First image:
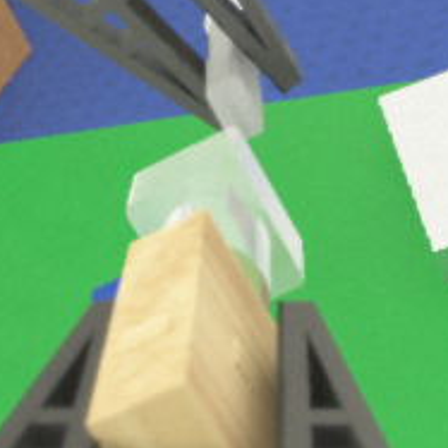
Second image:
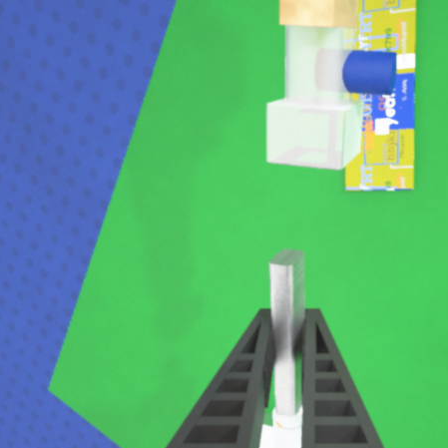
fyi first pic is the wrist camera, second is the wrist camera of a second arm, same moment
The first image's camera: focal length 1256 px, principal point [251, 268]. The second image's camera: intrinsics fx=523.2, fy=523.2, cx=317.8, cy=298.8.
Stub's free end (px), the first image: [235, 109]
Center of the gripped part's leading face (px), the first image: [219, 210]
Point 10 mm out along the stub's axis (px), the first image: [235, 130]
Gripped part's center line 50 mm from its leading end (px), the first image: [201, 400]
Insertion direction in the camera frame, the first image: [-0.02, -0.42, 0.91]
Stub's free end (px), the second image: [286, 257]
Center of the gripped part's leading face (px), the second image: [316, 157]
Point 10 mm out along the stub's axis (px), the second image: [285, 217]
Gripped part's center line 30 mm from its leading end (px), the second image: [321, 6]
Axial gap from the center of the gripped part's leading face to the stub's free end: 22.9 mm
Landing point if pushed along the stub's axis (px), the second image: [316, 251]
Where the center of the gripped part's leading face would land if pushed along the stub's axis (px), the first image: [219, 156]
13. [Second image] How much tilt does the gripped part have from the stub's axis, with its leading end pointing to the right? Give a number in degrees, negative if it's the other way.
-2.4
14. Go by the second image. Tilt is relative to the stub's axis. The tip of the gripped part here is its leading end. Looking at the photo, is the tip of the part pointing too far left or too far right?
It's pointing too far left.
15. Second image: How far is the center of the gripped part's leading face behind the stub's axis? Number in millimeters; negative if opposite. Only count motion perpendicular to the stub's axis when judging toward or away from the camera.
3.7
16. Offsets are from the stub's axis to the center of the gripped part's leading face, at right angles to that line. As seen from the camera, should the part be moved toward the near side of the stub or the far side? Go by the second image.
near
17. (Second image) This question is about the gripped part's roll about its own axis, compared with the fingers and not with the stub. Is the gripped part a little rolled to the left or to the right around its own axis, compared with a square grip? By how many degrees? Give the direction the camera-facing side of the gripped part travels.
Right, 27.5 degrees
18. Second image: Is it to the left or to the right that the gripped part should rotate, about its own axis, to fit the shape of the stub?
Left
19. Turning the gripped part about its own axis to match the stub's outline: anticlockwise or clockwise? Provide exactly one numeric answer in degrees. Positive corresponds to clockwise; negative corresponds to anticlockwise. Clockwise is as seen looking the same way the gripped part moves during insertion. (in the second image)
1.8
